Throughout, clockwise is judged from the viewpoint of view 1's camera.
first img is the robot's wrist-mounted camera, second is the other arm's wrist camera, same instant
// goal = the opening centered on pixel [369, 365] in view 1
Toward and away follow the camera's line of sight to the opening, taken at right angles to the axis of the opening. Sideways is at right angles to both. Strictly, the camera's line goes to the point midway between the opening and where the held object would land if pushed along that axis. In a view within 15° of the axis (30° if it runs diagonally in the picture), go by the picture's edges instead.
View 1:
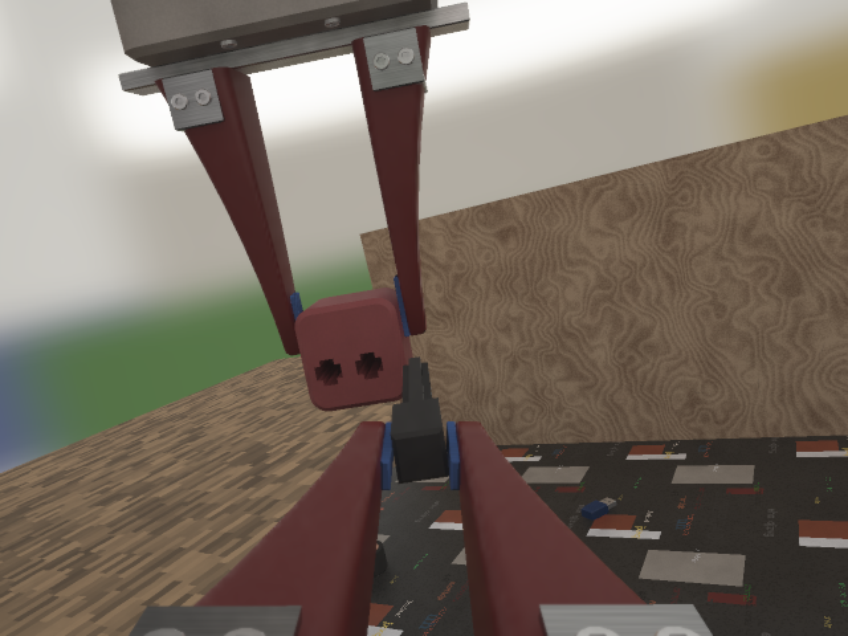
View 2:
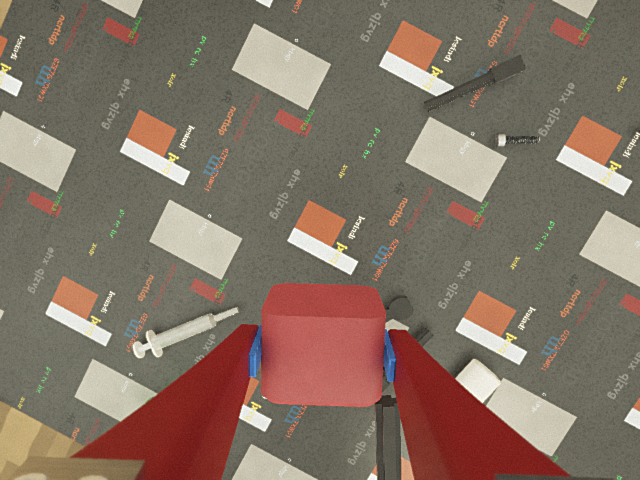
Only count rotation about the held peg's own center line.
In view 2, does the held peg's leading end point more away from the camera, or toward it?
Toward

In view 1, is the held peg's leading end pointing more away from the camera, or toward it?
Away

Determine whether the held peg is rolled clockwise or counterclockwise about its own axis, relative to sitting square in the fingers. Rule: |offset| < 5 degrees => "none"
Counterclockwise
